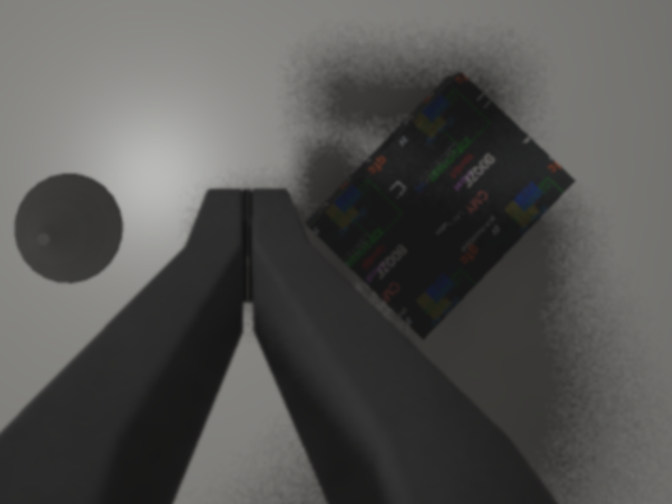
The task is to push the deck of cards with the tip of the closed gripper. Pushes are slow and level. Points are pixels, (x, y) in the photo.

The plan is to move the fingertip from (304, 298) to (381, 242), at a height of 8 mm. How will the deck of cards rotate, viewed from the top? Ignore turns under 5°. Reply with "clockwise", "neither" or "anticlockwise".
neither
